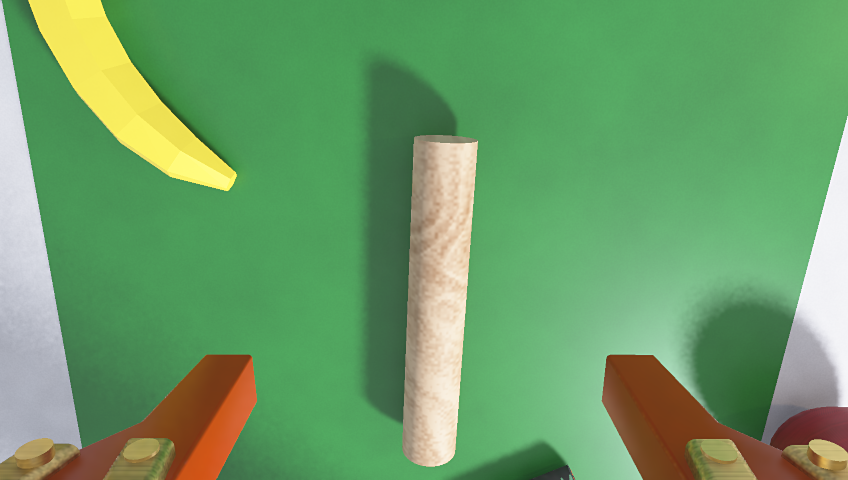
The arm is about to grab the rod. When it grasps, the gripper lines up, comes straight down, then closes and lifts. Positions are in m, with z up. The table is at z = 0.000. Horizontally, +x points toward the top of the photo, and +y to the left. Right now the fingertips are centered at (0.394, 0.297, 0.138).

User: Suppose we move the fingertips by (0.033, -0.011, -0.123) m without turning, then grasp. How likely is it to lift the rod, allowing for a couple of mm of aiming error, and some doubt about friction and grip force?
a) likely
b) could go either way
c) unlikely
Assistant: b

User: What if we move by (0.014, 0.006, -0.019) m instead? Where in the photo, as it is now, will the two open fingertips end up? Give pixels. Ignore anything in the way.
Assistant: (250, 279) and (559, 279)

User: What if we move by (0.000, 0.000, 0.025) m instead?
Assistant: (207, 464) and (652, 465)

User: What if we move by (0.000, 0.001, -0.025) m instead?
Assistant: (280, 324) and (567, 324)

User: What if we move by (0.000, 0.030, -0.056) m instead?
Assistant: (210, 276) and (444, 276)

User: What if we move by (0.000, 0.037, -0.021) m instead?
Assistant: (126, 330) and (419, 330)

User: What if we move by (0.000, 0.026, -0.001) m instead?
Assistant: (127, 375) and (471, 376)

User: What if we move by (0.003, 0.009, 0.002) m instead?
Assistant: (205, 369) and (563, 370)
